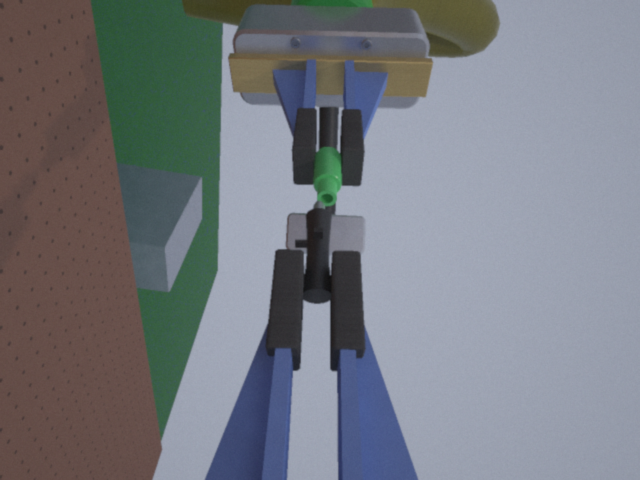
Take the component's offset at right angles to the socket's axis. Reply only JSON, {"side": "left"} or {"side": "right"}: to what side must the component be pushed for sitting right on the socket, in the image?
{"side": "right"}
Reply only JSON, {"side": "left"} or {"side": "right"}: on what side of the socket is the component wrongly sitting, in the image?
{"side": "left"}
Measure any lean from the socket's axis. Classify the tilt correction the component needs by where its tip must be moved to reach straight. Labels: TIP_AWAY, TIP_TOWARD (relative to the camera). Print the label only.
TIP_AWAY
